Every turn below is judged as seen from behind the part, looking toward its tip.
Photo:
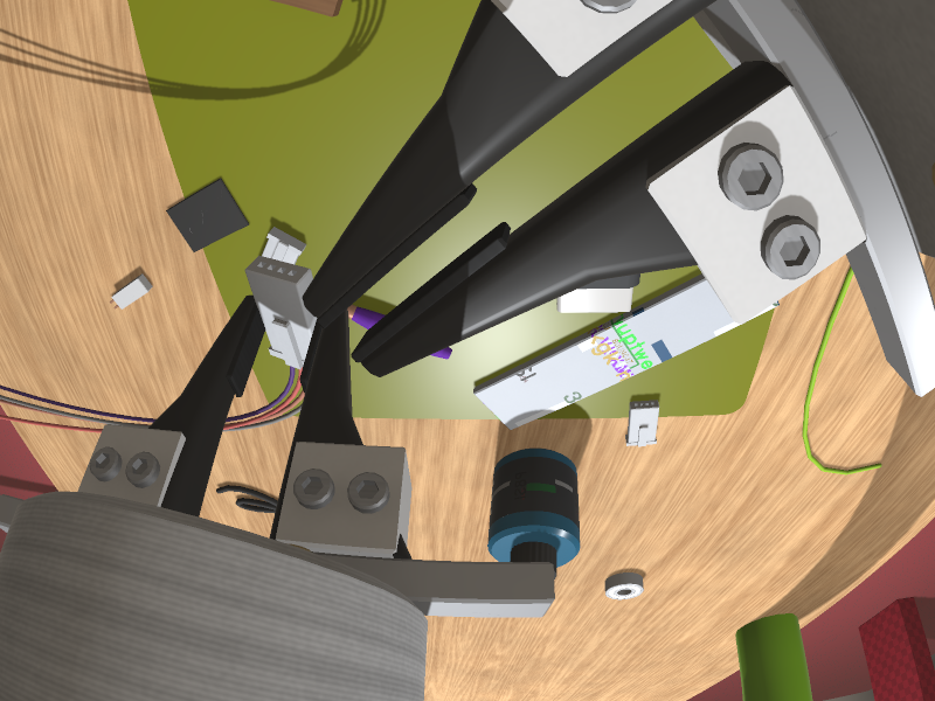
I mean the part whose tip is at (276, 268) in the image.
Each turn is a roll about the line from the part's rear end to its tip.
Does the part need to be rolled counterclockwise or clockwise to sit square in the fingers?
clockwise
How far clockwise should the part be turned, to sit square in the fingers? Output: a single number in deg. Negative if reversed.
20
